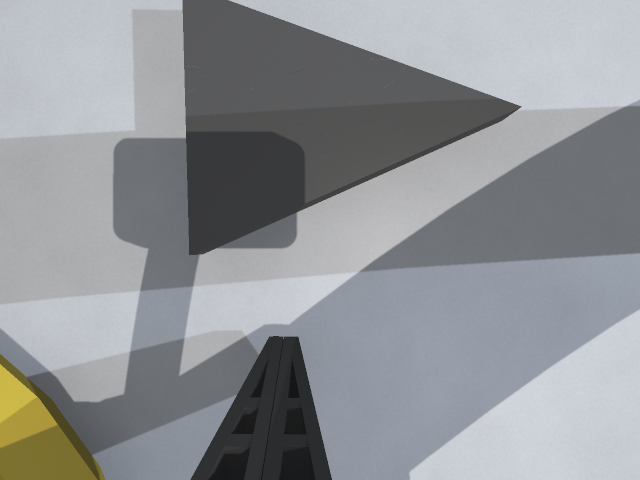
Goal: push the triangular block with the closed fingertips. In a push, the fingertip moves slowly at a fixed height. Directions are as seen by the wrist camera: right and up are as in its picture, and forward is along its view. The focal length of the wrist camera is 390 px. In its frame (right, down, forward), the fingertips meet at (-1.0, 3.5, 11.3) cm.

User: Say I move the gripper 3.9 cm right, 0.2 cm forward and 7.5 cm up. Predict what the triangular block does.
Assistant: It slides, and turns counterclockwise by about 25° (seen from above).

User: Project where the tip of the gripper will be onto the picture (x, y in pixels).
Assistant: (417, 104)

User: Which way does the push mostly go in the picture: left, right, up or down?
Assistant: up

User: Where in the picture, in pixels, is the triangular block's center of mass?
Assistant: (299, 121)

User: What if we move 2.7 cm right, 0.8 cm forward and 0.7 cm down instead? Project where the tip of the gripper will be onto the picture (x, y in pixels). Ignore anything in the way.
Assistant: (373, 375)
